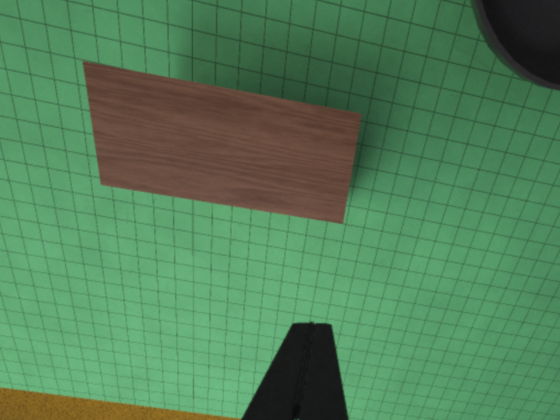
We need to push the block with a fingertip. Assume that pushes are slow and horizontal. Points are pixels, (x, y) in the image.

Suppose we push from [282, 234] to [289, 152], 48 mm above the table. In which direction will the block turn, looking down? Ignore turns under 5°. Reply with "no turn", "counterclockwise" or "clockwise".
counterclockwise
